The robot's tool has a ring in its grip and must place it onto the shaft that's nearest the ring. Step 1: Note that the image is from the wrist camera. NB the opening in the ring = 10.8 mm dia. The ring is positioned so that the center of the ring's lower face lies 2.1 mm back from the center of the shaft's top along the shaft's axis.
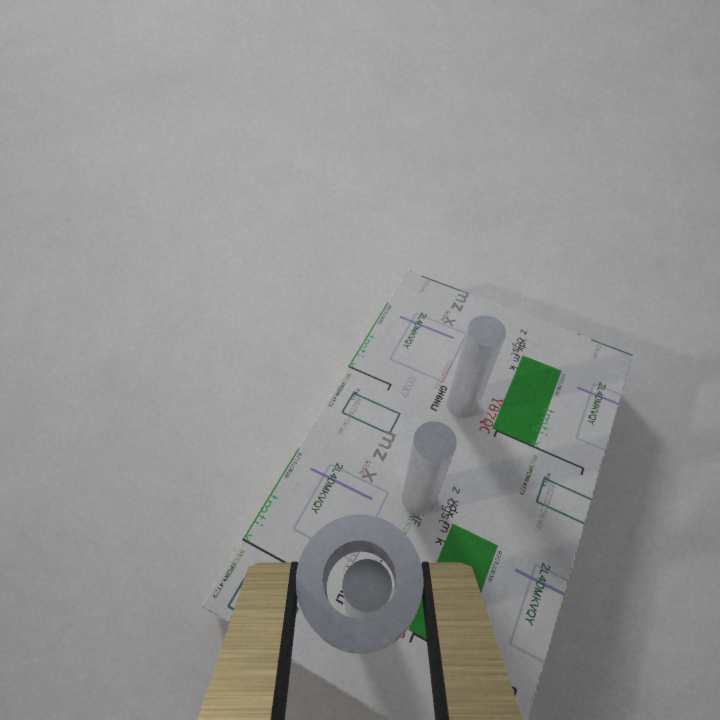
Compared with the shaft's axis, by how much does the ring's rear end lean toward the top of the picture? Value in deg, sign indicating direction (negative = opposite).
-0.2

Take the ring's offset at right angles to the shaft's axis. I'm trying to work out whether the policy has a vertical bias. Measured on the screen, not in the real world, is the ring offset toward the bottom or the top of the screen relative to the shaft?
Bottom

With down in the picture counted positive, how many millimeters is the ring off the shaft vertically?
1 mm
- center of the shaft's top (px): [367, 584]
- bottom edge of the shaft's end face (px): [367, 611]
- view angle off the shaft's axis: 10.2°
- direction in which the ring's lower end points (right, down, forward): [0.03, 0.53, 0.85]
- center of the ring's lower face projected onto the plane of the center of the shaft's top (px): [360, 589]
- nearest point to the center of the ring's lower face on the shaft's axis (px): [367, 582]
